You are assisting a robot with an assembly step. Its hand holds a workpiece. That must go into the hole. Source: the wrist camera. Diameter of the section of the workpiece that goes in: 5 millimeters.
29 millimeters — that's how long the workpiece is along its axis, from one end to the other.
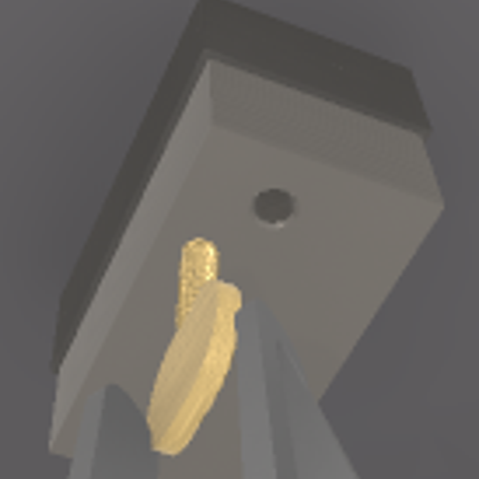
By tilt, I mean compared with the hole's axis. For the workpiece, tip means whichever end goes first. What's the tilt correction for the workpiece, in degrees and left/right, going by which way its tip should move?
3.0° left
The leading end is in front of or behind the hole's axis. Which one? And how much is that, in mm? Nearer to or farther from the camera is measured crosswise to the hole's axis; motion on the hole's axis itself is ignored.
in front, 1.1 mm
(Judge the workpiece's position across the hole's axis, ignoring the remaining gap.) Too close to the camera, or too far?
Too close.
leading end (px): (200, 253)
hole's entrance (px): (274, 208)
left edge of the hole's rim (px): (253, 210)
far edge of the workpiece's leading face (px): (201, 267)
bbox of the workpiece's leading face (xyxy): [181, 239, 218, 267]
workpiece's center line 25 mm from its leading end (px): (191, 393)
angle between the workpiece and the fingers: 16.7°
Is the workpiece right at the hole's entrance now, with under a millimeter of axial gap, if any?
no
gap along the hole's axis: 10.3 mm
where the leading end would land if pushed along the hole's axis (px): (199, 207)
